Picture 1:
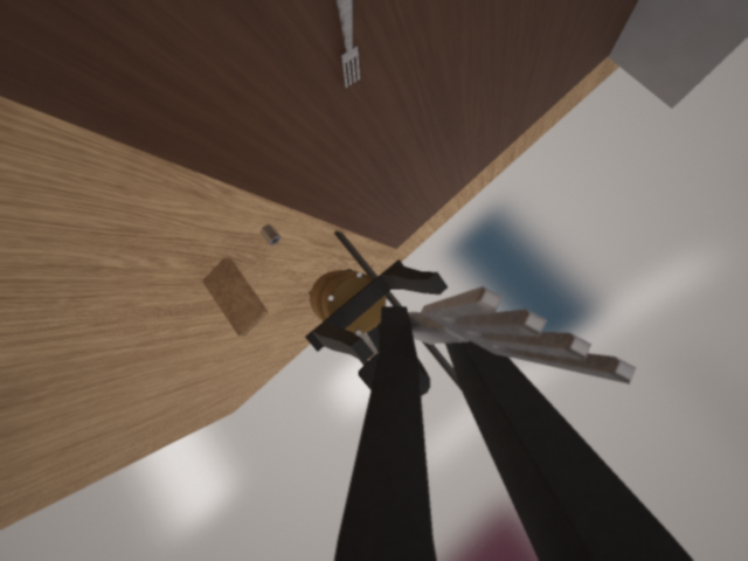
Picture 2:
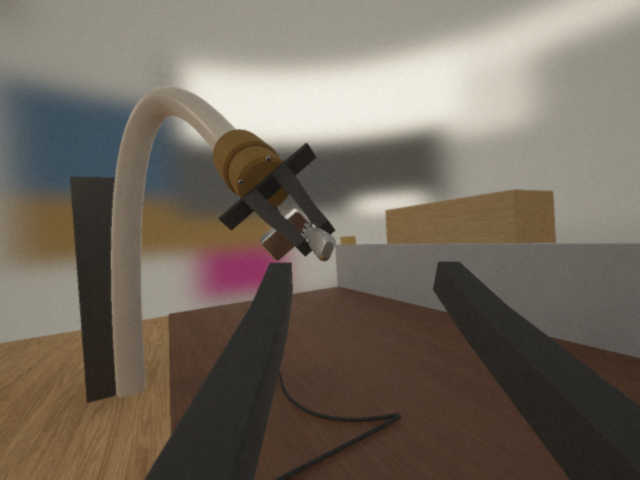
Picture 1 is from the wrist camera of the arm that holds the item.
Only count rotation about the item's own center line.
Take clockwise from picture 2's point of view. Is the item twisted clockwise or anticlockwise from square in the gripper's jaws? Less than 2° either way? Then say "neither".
anticlockwise
